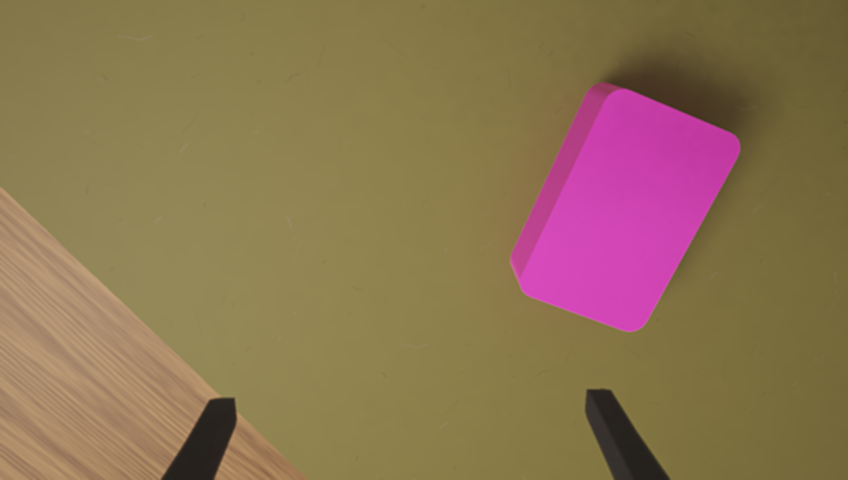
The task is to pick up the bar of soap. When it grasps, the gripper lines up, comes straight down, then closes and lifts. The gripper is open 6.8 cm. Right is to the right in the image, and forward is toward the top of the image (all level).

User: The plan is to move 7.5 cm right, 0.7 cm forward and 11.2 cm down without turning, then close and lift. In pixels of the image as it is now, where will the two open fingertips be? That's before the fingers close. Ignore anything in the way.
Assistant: (523, 209) and (712, 206)

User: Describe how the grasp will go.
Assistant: It's held firmly, and lifts cleanly.
